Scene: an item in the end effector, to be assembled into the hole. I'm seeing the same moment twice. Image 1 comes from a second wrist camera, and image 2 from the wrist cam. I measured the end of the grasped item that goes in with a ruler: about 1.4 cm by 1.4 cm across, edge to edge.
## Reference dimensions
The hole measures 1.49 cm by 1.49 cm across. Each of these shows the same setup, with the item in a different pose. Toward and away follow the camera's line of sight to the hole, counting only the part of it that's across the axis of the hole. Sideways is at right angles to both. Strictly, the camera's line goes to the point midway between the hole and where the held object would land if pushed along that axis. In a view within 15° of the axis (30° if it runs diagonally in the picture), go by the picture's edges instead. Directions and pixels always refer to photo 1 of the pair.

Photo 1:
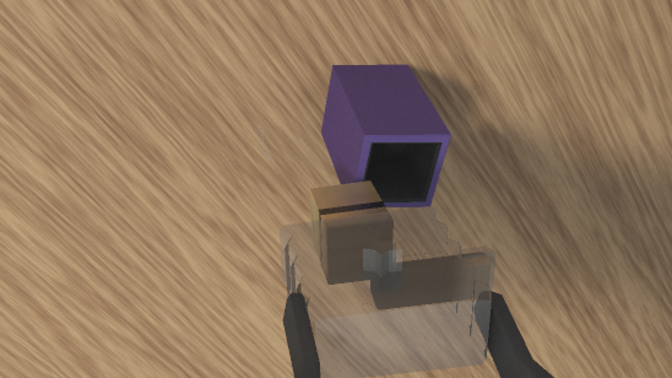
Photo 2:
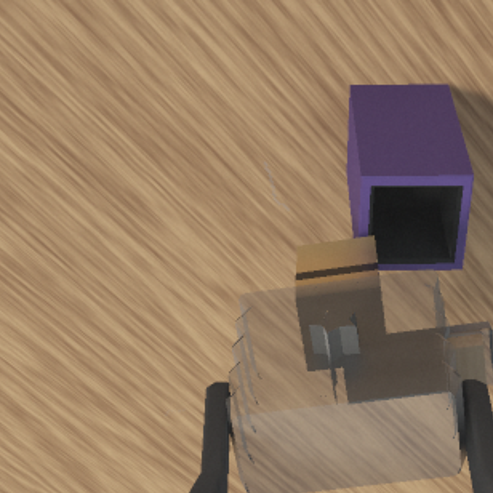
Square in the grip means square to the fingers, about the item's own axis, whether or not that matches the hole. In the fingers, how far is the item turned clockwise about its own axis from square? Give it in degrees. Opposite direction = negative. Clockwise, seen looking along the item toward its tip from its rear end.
-9

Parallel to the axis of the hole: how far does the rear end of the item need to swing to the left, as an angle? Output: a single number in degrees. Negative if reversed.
3

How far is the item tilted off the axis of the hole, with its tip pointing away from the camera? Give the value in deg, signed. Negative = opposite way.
9

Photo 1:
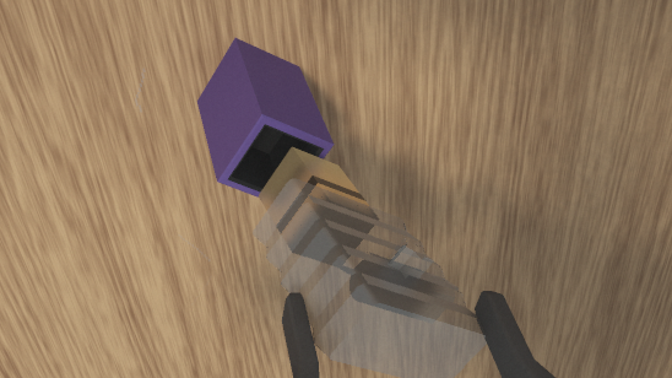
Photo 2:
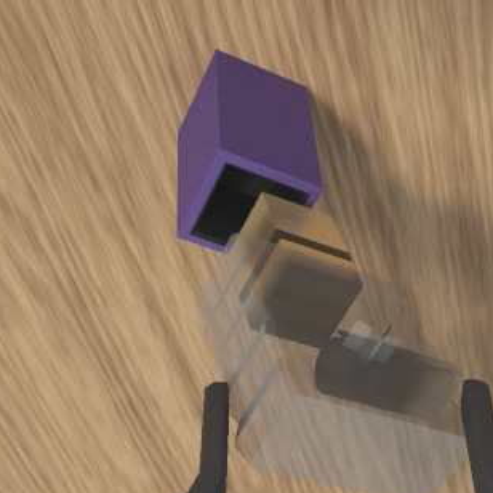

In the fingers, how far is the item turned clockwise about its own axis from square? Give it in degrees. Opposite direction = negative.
28

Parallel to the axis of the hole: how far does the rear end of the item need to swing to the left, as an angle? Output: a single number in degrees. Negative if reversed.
9

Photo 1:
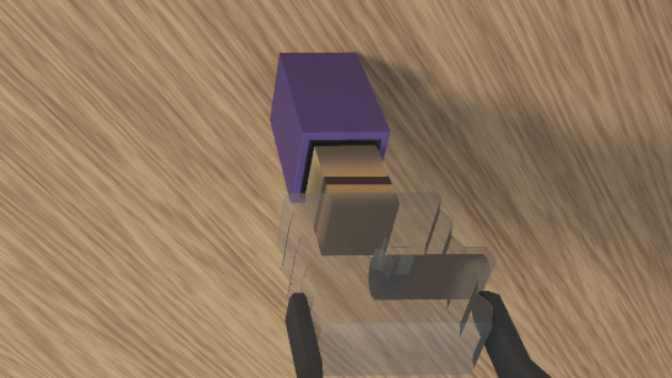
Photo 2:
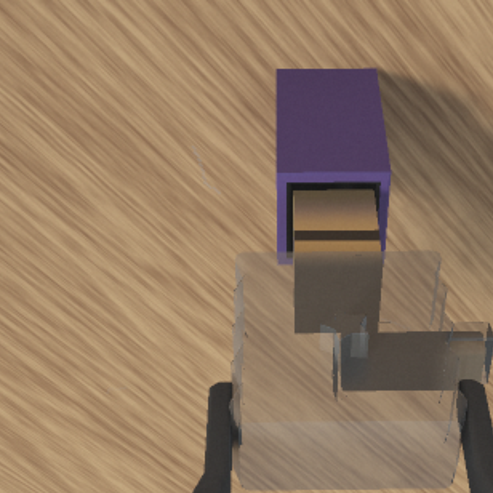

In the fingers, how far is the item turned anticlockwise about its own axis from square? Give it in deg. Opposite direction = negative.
0

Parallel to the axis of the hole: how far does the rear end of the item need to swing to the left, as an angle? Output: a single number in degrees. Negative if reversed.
0

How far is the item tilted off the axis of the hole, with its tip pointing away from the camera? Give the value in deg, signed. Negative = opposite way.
0

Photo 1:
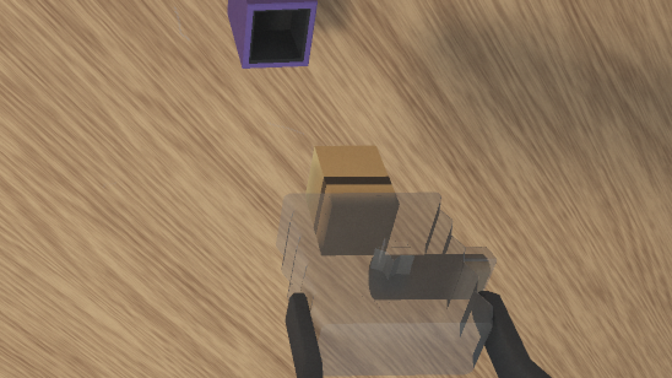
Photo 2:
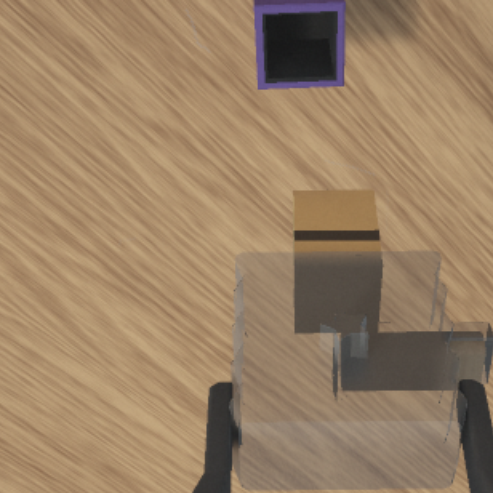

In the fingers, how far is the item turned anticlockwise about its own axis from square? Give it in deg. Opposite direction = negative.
0

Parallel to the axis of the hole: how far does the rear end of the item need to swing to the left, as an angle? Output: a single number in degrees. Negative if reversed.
-1
